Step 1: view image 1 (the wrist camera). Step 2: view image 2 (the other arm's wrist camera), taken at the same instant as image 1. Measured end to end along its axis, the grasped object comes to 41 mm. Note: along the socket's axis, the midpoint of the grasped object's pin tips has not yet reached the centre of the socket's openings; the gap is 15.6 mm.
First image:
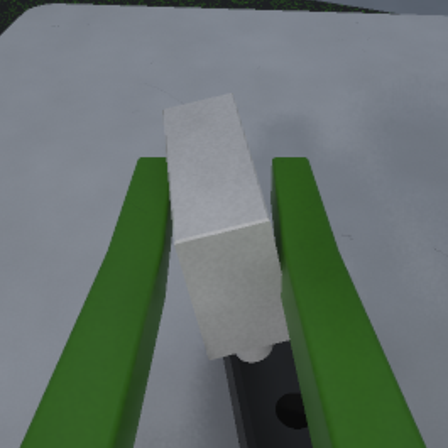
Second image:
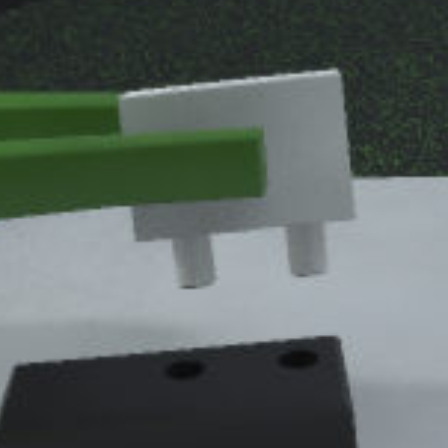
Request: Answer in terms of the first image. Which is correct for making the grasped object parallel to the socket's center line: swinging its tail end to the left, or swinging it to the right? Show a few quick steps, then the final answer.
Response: Lower end at (245, 303)
30 mm back along its center line: (218, 199)
If it were straight, that would be at (247, 192)
The difference has a component of 27.5 px to the left
At about 4.85 px/mm, that's 27.5 / 4.85 = 5.7 mm
Its tail end leans asin(5.7 / 30) = 11° that way, so its lower end points to the right
Answer: right
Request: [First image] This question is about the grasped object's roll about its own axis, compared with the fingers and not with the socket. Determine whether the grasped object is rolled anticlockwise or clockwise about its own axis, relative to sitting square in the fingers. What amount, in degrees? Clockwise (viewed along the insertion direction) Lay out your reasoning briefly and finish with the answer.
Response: Across its lower end, its midline runs from (227, 307) to (262, 299)
Square in the fingers, that would run from (227, 305) to (262, 300)
So it's rolled about 7° anticlockwise
Answer: anticlockwise, 7 degrees
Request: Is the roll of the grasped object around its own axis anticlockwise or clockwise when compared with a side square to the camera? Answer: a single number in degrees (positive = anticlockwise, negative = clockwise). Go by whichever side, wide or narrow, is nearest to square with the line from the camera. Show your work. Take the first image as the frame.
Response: Across its lower end, its midline runs from (227, 307) to (262, 299)
Square to the camera, that would run from (227, 308) to (262, 298)
So it's rolled about 2° clockwise
Answer: -2
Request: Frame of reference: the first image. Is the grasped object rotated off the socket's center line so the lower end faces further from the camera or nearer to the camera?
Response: further
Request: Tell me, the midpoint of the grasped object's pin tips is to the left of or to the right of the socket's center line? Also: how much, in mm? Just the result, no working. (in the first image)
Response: left, 8.9 mm
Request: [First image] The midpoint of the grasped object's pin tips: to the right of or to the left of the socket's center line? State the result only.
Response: left
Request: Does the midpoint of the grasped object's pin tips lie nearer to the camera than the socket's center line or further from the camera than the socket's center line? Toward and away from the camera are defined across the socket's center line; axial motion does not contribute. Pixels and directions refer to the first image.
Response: further
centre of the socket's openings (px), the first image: (282, 364)
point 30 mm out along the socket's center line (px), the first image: (287, 261)
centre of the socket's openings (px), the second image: (241, 364)
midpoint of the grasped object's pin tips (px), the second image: (253, 278)
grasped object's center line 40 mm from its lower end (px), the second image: (231, 87)
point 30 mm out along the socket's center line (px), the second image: (226, 230)
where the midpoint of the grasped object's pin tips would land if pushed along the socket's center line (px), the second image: (260, 345)
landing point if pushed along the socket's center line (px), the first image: (244, 354)
